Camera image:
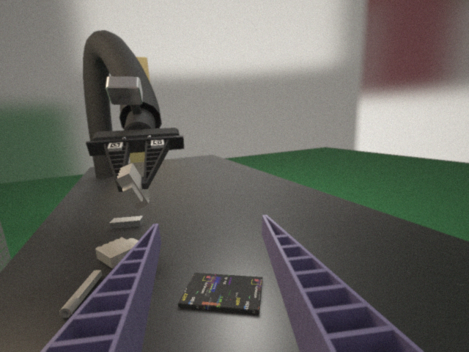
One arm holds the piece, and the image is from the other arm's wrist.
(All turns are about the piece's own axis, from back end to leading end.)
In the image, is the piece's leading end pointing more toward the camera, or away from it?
Toward
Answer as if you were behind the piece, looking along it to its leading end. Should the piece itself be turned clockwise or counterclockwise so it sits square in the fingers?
Counterclockwise
